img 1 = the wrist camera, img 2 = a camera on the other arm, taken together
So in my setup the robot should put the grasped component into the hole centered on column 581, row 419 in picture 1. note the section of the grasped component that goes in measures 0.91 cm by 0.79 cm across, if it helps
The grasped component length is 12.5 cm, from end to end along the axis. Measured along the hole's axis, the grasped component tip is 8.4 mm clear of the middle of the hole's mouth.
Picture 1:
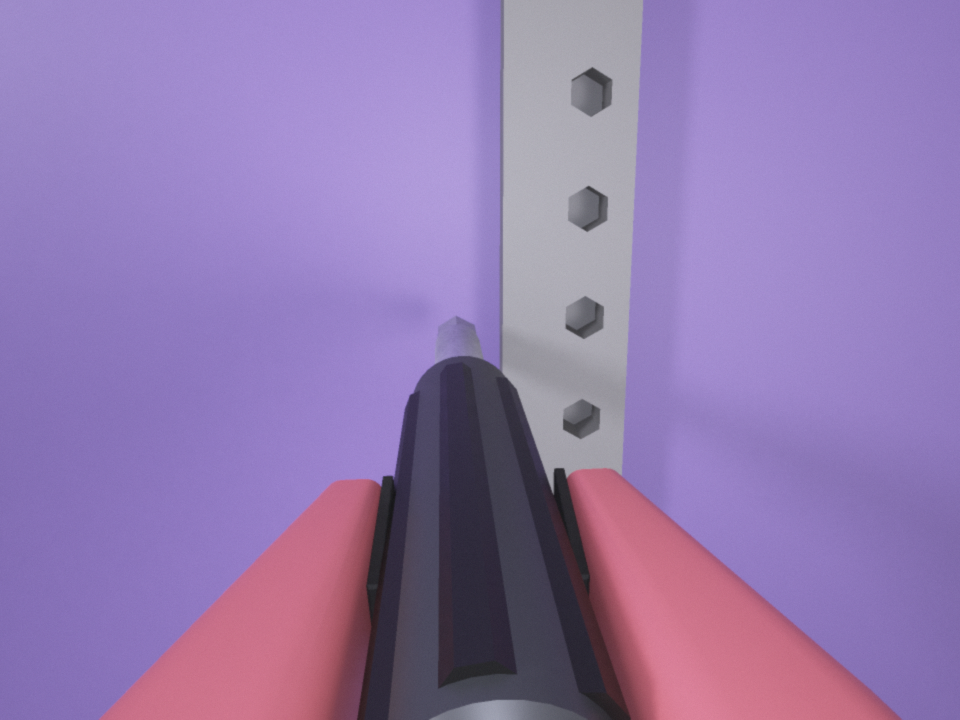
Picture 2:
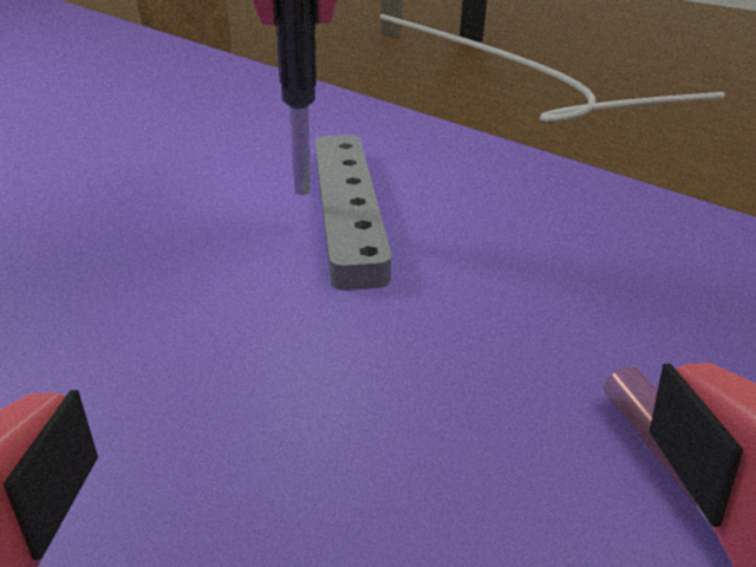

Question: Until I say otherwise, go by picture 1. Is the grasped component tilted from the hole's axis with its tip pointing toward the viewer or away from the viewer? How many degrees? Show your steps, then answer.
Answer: If it were straight, the grasped component would be seen about 12° from end-on
It's seen about 13° from end-on
Its back end leans 13 - 12 = 1° away from the viewer, so its tip points toward the viewer
So: Toward, 1°
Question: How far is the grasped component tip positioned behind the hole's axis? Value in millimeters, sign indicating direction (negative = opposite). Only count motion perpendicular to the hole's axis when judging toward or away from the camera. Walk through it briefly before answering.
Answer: Picture 1: tip at (456,335), hole at (581,419)
Picture 2: tip at (302,192), hole at (363,224)
Let g be the gap along the axis, d the offset away from picture 1's camera, and s the offset to the right in picture 1
s ≈ -21.3 mm
In picture 1 it looks -27.7 mm out along the axis: 0.35 g + 0.92 d + 0.16 s = -27.7
In picture 2 it looks 16.7 mm out along the axis: 0.86 g - 0.47 d + 0.2 s = 16.7
Solving: g = 8.2 mm, d = -29.5 mm
So: -29.5
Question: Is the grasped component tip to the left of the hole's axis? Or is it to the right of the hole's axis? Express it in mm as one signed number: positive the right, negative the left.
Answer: -21.3
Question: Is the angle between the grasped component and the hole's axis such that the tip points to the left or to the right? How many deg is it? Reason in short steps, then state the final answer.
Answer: Tip at (456,335)
50 mm back along its center line: (463,408)
If it were straight, that would be at (454,404)
The difference has a component of 7.2 px to the right
At about 6.69 px/mm, that's 7.2 / 6.69 = 1.1 mm
Its back end leans asin(1.1 / 50) = 1° that way, so its tip points to the left
So: Left, 1°
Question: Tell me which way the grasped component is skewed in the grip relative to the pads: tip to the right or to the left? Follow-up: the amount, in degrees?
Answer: Left, 1°
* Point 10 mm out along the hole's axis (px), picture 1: (588,433)
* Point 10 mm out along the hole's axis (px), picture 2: (363,207)
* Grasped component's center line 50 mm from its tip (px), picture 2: (298,96)
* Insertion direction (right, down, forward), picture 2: [-0.01, 0.81, 0.59]
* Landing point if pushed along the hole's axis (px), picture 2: (303,206)
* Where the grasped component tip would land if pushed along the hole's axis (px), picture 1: (456,328)
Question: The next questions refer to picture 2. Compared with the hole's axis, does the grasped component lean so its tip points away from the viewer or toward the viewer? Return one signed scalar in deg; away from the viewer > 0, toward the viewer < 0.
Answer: 1
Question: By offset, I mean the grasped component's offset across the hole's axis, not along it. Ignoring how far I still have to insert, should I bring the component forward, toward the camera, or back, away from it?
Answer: I should bring it forward.
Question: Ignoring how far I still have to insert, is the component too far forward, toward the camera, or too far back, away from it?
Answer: It's too far back.
